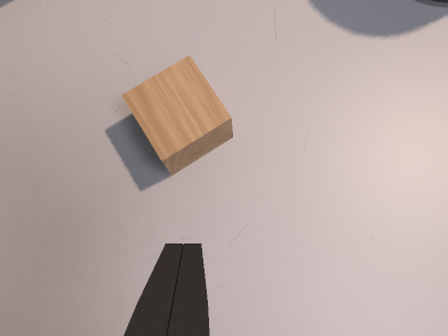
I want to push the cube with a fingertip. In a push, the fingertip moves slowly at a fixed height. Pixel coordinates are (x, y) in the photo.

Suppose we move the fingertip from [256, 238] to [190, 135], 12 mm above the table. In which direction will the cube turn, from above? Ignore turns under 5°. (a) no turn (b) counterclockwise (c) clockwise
a
